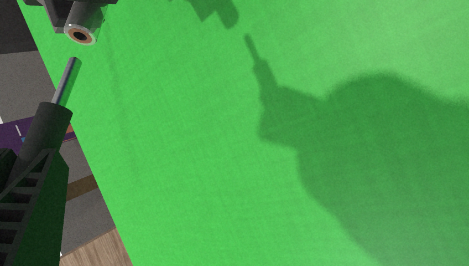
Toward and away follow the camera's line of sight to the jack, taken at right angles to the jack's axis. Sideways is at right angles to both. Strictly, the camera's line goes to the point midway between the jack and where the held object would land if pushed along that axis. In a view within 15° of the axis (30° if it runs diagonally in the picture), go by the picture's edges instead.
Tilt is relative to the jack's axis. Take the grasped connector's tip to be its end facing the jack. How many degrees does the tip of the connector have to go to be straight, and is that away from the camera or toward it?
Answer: 4°, away from the camera
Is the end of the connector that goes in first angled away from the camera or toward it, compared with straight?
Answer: toward
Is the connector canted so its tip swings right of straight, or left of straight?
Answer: Right
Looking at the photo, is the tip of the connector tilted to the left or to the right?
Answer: To the right.
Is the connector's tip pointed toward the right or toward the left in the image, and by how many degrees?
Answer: Toward the right, 2°
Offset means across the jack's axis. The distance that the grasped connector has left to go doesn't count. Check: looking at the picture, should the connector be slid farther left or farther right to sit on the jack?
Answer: Farther left
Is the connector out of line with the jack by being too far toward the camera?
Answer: Yes
